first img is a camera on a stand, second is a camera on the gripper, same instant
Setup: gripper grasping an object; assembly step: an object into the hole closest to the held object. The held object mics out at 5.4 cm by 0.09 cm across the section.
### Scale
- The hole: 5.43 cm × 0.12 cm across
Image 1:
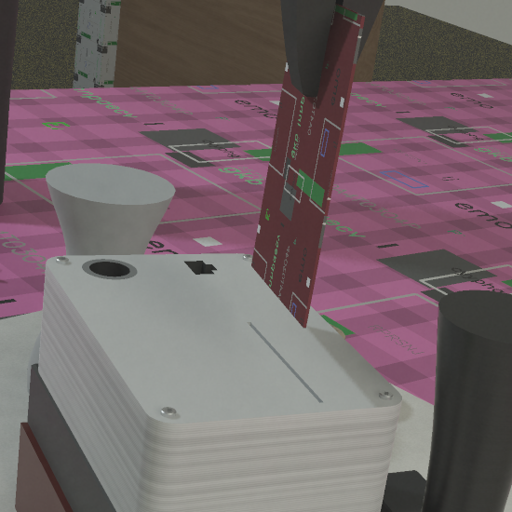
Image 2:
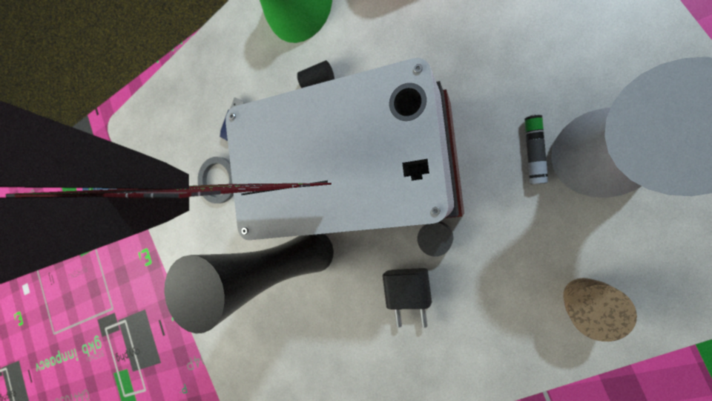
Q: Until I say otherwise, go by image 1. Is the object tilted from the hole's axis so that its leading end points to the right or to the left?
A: left
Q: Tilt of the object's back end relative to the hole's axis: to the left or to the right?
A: right
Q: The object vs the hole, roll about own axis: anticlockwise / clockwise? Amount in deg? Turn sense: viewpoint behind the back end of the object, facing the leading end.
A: 7 deg clockwise
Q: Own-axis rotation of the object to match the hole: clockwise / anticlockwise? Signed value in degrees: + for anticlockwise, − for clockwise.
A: 7
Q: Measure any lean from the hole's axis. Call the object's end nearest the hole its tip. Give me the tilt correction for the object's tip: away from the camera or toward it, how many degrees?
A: Away from the camera, 5°
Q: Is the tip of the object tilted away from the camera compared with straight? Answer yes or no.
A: no
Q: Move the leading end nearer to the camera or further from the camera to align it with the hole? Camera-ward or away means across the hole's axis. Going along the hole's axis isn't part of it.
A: nearer
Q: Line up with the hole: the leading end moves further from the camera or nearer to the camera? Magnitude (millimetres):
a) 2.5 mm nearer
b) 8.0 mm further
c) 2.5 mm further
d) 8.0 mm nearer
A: d
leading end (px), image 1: [276, 295]
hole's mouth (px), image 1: [283, 360]
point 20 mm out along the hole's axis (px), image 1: [292, 297]
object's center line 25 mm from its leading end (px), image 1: [291, 214]
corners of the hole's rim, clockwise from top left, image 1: [248, 323], [251, 323], [322, 400], [318, 401]
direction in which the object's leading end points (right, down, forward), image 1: [-0.20, 0.93, 0.30]
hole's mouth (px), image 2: [282, 188]
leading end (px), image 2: [278, 184]
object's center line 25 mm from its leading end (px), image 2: [246, 186]
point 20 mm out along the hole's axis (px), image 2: [258, 187]
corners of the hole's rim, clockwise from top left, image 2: [242, 193], [325, 180], [326, 182], [242, 195]
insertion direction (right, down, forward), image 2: [0.35, -0.02, 0.94]
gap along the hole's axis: 16.7 mm
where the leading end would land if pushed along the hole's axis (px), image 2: [297, 184]
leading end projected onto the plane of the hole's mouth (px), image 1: [269, 346]
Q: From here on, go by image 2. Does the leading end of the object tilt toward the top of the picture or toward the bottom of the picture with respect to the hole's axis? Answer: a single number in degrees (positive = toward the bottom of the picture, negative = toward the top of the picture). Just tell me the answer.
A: -3
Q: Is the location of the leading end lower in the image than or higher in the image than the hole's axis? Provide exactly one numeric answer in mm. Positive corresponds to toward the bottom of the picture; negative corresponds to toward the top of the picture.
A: -2.0
